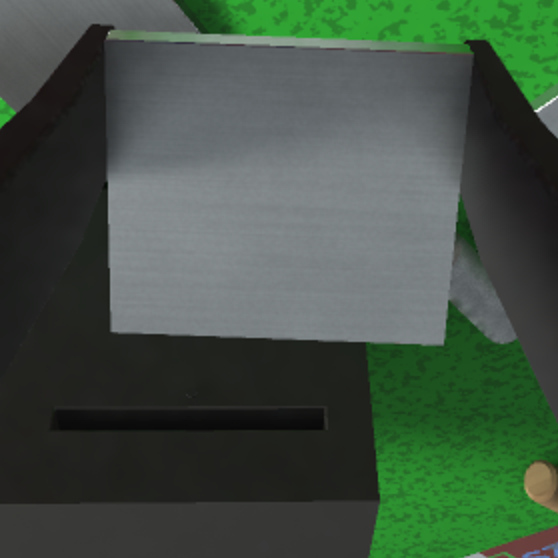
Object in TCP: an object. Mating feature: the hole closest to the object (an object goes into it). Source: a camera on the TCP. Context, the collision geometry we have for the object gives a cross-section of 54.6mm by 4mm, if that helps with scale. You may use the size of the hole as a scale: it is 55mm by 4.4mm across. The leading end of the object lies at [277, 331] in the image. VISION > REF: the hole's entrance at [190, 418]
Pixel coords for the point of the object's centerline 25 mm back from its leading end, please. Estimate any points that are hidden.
[283, 199]

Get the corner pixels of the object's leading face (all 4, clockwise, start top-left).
[115, 317], [440, 329], [443, 346], [111, 333]

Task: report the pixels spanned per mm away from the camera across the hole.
5.0

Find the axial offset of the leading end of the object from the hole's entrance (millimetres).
45.1

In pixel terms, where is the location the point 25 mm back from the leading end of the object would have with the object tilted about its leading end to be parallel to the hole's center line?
[281, 237]

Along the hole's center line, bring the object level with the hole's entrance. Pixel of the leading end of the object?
[272, 460]

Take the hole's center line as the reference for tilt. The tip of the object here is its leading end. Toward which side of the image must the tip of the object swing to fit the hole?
Right

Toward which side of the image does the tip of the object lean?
Left

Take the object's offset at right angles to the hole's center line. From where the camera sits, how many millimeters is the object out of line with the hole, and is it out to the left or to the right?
16.2 mm, to the right

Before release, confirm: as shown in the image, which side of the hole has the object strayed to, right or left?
Right

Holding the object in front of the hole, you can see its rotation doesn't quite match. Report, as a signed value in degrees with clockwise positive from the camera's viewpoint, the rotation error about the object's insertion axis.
+3 degrees

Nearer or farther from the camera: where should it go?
farther

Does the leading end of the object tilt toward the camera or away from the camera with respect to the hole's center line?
Toward
